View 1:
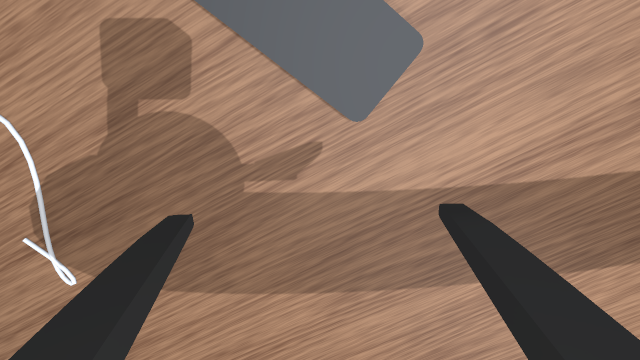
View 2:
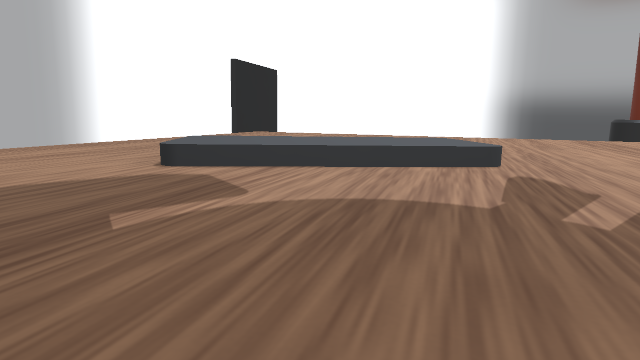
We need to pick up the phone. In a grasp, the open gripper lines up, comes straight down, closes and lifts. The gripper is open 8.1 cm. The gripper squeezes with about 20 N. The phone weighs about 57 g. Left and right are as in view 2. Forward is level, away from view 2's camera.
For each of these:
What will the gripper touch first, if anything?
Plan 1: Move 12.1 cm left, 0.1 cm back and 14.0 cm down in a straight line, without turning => The phone
